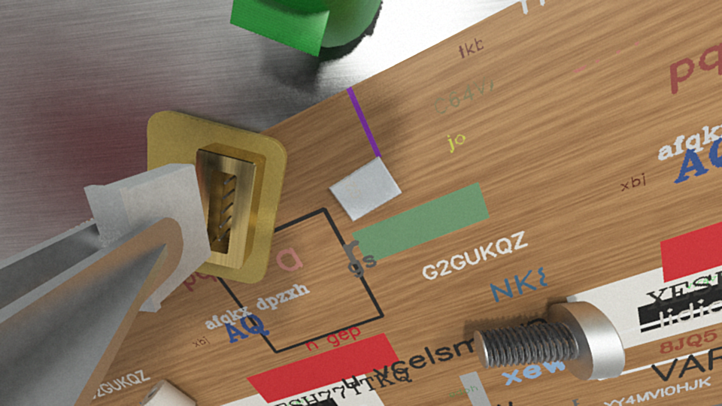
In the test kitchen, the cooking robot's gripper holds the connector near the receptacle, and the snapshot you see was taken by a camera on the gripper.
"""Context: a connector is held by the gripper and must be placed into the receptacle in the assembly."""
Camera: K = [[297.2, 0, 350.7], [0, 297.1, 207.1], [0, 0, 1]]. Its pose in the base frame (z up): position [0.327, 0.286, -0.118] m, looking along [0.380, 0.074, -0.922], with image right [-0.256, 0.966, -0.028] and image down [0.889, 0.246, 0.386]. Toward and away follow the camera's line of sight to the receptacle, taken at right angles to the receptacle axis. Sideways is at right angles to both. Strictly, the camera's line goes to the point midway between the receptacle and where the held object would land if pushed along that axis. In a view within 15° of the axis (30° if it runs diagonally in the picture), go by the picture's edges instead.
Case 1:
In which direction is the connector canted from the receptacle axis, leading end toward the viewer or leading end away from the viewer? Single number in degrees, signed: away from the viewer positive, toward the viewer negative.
-3.5
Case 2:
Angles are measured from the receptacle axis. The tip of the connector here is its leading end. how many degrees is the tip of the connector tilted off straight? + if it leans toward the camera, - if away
+3.5°
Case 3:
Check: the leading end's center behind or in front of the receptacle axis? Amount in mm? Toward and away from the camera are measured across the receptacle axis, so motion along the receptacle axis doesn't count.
0.5 mm behind
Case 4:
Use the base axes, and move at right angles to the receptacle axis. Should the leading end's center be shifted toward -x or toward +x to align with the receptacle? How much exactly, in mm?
3.6 mm +x
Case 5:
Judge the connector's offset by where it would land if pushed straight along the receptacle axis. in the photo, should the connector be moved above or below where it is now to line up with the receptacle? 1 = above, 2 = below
2
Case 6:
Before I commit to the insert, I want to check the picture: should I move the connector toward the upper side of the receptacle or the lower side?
Move it toward the lower side in the picture.
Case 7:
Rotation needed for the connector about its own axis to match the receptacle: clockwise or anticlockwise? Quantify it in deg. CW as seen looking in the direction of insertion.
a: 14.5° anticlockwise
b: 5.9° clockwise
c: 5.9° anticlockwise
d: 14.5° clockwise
d
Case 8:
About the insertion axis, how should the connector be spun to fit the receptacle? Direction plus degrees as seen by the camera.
CW 14.5°
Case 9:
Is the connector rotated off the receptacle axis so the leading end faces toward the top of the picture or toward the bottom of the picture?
down
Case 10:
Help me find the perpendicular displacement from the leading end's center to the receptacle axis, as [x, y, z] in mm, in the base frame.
[3.6, 5.7, 0.0]
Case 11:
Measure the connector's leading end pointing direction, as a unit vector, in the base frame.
[-0.01, 0.10, -1.00]
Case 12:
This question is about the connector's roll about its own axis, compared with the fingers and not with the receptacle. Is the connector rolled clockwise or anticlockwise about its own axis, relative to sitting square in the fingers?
anticlockwise
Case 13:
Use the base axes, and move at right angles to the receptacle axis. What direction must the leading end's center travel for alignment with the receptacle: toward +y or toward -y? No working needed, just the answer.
+y
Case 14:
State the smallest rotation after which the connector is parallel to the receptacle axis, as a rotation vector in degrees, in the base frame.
[-6, 0, 0]
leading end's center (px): (192,212)
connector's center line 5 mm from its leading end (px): (182,218)
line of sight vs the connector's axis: 41.3°
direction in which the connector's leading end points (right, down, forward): [0.12, -0.37, 0.92]
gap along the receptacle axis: 9.3 mm
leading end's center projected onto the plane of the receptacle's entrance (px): (205,201)
